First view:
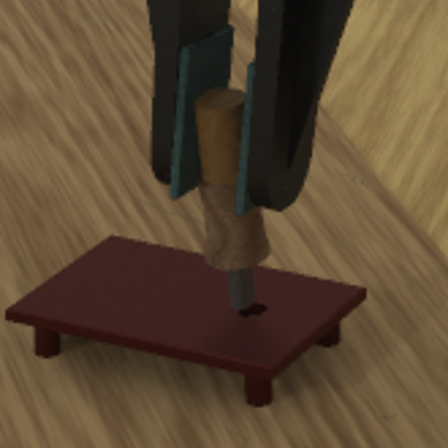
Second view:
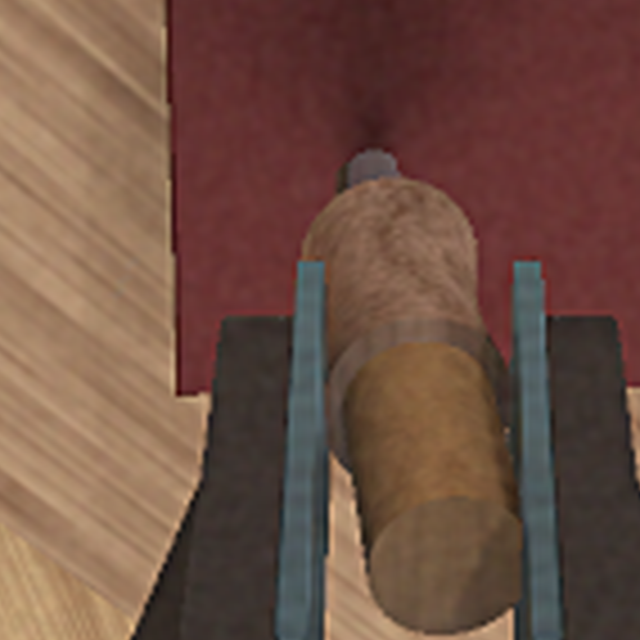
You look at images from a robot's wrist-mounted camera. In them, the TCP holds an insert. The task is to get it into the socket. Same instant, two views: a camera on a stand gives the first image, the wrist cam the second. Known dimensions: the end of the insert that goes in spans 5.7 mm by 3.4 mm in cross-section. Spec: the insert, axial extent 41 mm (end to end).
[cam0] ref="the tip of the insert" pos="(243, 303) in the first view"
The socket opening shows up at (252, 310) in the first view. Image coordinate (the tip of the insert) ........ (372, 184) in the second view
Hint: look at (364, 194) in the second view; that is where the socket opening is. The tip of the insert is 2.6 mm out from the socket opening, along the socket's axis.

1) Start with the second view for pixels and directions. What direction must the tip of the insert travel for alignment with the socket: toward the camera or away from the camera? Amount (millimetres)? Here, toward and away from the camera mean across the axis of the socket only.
away, 3 mm

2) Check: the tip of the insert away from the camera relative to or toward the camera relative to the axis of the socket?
toward

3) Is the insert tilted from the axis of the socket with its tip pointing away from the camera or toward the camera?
away

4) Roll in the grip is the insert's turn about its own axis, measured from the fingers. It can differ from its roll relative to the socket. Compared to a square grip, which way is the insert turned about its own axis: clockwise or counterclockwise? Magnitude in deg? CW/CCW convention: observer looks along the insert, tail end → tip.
counterclockwise, 1 degree

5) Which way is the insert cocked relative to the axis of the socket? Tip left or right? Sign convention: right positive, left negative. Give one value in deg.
-4
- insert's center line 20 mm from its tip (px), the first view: (232, 205)
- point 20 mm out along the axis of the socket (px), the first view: (252, 211)
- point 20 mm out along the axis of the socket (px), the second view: (375, 375)
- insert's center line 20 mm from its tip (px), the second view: (405, 345)
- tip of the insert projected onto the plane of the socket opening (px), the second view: (371, 163)
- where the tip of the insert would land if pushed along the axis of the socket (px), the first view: (243, 315)
